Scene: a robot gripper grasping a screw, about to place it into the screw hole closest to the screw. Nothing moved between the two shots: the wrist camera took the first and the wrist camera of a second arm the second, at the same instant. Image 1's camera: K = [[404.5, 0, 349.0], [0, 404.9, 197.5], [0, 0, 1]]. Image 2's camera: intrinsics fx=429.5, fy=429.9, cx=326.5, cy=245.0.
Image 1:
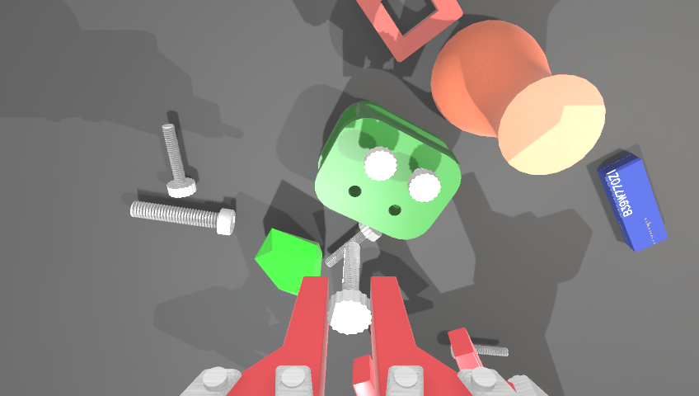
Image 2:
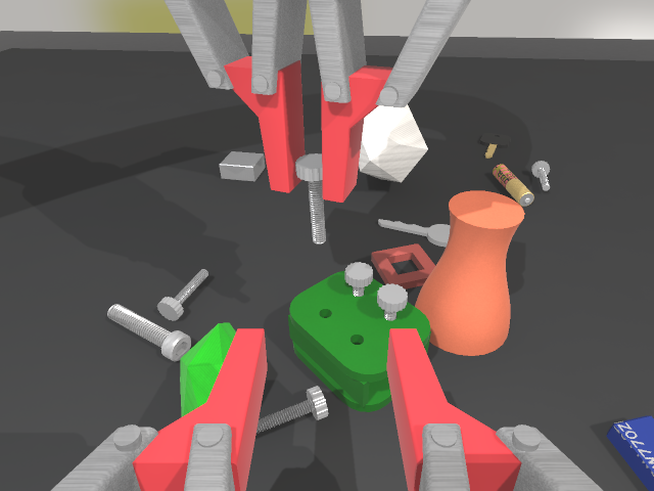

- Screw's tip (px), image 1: (352, 247)
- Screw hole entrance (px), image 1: (354, 191)
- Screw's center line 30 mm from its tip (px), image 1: (349, 313)
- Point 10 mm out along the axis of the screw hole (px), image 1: (355, 203)
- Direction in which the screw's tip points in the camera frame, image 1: [0.03, -0.48, 0.88]
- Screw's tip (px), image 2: (319, 240)
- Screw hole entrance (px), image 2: (325, 313)
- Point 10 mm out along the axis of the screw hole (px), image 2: (325, 295)
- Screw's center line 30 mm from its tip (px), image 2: (313, 165)
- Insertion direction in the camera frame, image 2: [0.02, 0.80, 0.59]
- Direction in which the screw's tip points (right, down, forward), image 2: [0.05, 0.81, 0.58]
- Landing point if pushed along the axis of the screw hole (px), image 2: (322, 313)
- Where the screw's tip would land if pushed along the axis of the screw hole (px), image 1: (351, 193)
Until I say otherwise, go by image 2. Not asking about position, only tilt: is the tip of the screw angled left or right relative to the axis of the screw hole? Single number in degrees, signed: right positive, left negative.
2
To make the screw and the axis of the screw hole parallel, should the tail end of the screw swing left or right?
Right
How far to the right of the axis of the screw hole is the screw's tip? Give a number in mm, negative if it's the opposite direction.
-1.5
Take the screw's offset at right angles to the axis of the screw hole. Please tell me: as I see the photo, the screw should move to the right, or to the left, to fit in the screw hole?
To the right
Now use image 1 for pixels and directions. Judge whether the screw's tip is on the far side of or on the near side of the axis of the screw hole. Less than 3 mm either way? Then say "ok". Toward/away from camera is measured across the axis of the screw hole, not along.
ok
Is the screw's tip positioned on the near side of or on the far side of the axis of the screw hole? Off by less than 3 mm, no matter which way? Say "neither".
neither
